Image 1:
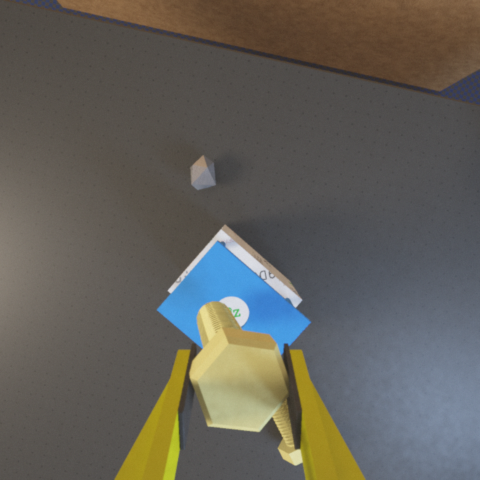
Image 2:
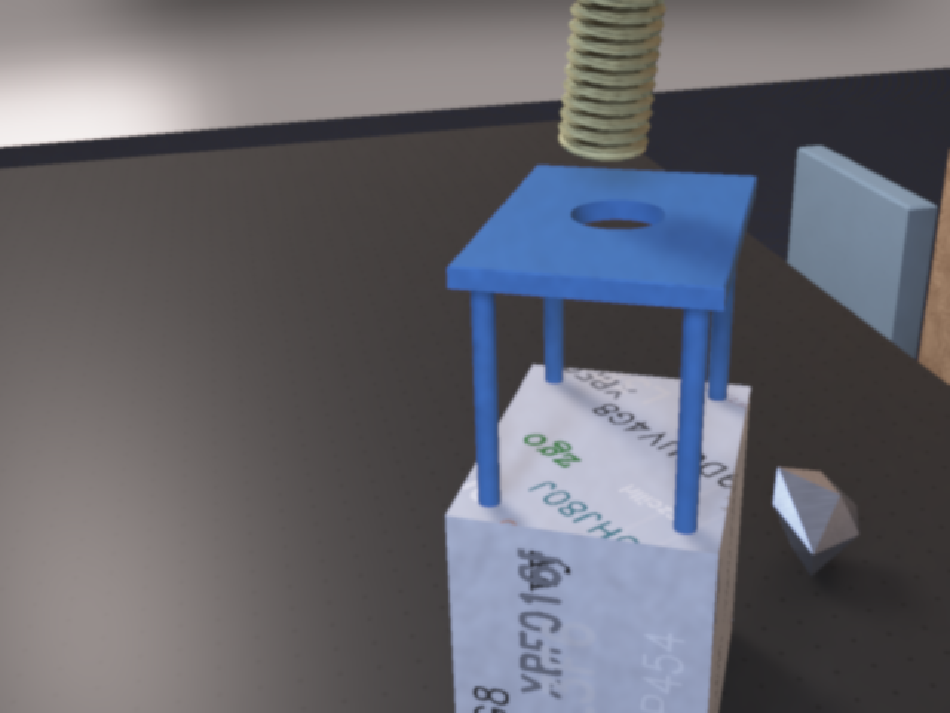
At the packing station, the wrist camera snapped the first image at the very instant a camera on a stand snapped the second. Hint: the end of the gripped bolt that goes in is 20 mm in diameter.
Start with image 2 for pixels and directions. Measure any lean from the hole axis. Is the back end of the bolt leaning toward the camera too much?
Yes
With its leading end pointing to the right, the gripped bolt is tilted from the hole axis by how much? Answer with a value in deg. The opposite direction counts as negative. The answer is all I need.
-6
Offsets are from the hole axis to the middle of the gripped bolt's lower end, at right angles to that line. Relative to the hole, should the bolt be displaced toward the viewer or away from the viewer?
Toward the viewer
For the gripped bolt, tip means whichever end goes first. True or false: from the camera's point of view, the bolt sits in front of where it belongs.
False
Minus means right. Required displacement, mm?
-3.7 mm
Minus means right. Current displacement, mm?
3.7 mm
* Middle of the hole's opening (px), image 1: (231, 314)
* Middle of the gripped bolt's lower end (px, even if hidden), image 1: (214, 318)
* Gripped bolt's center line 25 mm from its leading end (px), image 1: (219, 330)
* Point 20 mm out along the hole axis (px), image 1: (230, 323)
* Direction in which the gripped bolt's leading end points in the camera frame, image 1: [-0.16, -0.06, 0.98]
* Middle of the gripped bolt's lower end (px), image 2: (602, 144)
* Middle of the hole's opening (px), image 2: (617, 214)
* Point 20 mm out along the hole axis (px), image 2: (619, 123)
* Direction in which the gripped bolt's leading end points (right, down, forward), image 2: [-0.05, 0.83, 0.55]
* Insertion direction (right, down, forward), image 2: [0.03, 0.90, 0.43]
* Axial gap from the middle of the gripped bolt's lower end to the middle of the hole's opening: 13.3 mm
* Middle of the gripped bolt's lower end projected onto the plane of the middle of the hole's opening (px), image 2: (601, 202)
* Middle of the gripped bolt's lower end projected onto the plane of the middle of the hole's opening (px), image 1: (215, 312)
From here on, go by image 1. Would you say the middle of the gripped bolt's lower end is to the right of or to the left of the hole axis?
Left
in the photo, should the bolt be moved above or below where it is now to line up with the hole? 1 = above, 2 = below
2
